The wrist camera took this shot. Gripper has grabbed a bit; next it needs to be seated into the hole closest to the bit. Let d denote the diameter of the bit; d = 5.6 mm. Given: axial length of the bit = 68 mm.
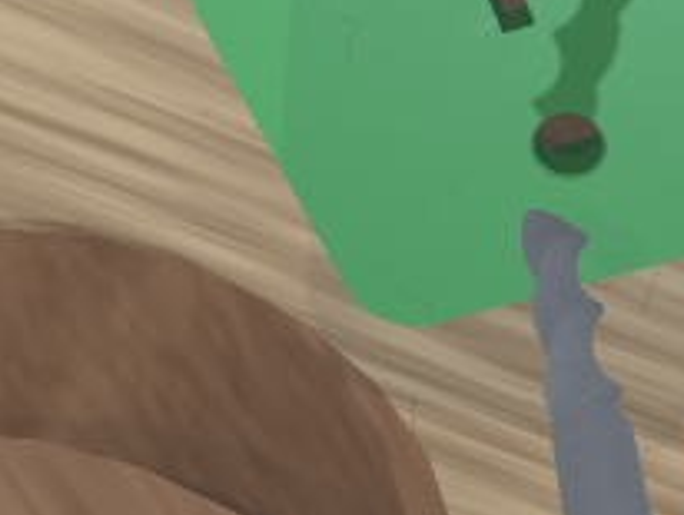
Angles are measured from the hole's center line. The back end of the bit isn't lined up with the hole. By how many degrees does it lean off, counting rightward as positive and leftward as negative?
+6°
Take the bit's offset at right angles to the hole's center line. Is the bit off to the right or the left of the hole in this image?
The left
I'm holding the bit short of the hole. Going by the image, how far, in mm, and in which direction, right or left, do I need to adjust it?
1 mm, right
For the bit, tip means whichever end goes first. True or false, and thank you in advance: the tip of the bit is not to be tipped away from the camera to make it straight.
True
